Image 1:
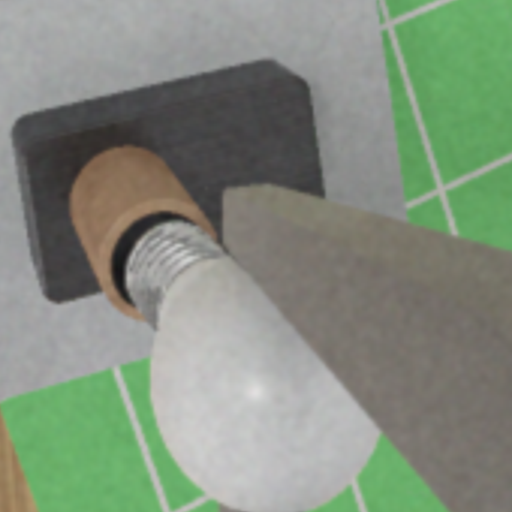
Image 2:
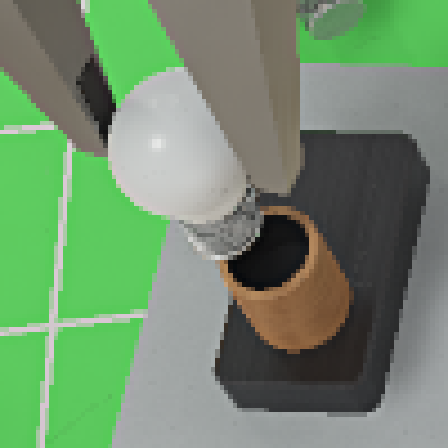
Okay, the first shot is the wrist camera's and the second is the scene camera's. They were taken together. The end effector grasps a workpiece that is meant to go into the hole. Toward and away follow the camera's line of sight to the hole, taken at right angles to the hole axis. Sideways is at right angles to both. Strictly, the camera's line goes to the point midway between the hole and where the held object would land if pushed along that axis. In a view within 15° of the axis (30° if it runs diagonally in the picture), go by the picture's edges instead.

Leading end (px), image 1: (170, 267)
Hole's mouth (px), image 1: (159, 261)
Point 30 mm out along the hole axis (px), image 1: (219, 363)
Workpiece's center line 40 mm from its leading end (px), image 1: (307, 423)
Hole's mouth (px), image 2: (268, 252)
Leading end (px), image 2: (225, 229)
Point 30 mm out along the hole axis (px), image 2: (224, 184)
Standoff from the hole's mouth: 12.0 mm
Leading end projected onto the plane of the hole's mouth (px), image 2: (243, 255)
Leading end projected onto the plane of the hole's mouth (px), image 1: (149, 233)
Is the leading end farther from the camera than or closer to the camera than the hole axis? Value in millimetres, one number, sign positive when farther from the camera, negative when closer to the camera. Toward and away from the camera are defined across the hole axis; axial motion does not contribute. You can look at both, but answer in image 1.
-4.7
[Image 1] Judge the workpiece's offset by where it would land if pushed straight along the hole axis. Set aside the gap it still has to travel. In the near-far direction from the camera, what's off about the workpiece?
It's too near the camera.
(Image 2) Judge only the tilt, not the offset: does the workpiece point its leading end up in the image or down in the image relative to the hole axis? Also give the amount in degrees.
Down, 6.2 degrees
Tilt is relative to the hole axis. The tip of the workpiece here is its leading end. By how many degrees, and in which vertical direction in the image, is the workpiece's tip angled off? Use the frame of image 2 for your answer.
6.2° down
